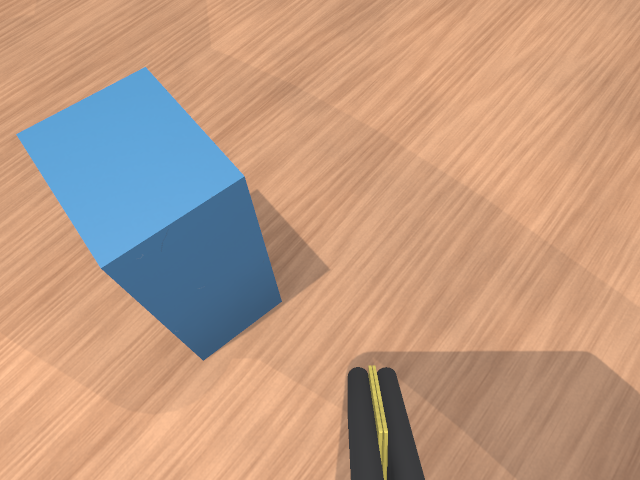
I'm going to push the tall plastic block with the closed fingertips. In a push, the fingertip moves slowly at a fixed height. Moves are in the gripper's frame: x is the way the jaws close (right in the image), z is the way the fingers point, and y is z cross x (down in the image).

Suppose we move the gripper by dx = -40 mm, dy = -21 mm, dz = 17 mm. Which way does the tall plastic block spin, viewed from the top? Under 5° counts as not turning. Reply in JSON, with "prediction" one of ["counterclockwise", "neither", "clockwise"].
{"prediction": "neither"}

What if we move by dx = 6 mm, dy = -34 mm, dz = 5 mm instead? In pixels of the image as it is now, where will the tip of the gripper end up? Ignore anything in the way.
(394, 268)

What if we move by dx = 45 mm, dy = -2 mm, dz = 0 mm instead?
(537, 390)
